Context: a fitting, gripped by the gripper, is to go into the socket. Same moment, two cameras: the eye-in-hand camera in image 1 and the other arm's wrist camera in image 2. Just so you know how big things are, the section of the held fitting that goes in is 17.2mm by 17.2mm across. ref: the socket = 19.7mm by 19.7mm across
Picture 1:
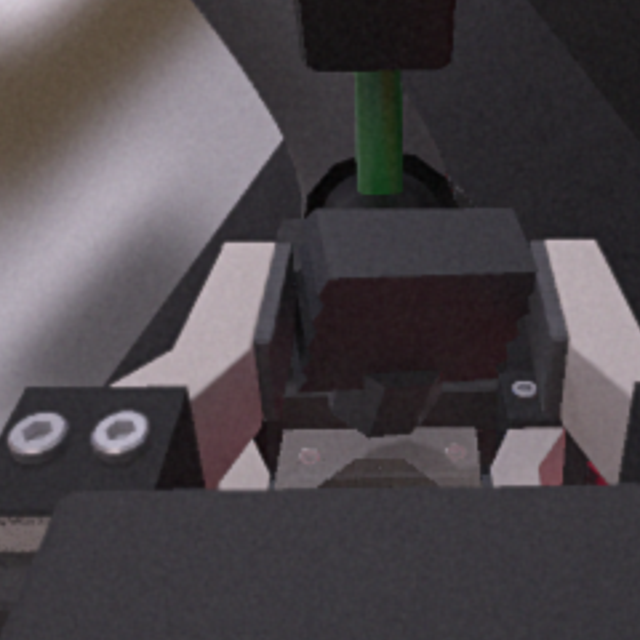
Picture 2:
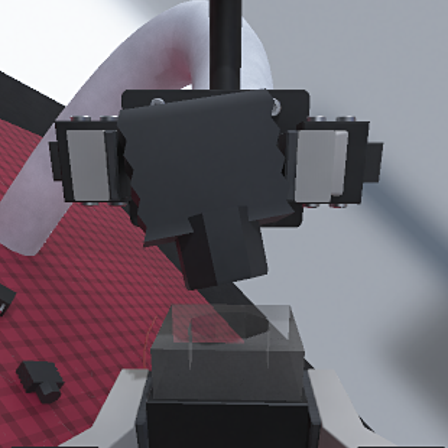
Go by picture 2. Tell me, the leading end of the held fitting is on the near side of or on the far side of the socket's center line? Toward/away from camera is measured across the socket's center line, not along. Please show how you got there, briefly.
Picture 2: tip at [226, 282], socket at [229, 324]
Picture 1: tip at [379, 391], socket at [377, 506]
Let g be the gap along the axis, d the offset away from picture 2's camera, and s the offset to the right in picture 2
s ≈ -0.6 mm
In picture 2 it looks 9.0 mm out along the axis: 0.94 g + 0.33 d = 9.0
In picture 1 it looks 17.5 mm out along the axis: 0.65 g - 0.76 d + 0.03 s = 17.5
Solving: g = 13.6 mm, d = -11.4 mm
Final answer: Near side
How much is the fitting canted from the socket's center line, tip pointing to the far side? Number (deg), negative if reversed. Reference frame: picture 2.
-13
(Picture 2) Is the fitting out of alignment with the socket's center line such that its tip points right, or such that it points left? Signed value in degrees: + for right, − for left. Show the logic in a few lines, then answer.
Tip at [226, 282]
30 mm back along its center line: [196, 138]
If it were straight, that would be at [227, 129]
The difference has a component of 31.6 px left
At about 5.05 px/mm, that's 31.6 / 5.05 = 6.3 mm
Its back end leans asin(6.3 / 30) = 12° that way, so its tip points right
Final answer: 12
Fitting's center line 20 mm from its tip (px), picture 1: [404, 313]
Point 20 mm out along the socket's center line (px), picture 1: [373, 412]
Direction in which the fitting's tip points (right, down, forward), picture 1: [-0.22, 0.71, 0.67]
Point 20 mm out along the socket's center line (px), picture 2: [229, 243]
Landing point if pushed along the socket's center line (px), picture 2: [226, 341]
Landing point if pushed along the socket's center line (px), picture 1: [381, 451]
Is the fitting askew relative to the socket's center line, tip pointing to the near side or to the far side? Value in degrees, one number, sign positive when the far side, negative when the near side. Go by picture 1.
13
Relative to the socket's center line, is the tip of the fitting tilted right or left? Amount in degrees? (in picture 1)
Left, 12°
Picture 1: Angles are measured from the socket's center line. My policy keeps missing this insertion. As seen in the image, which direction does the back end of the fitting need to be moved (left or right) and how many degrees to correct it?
Left, 12 degrees
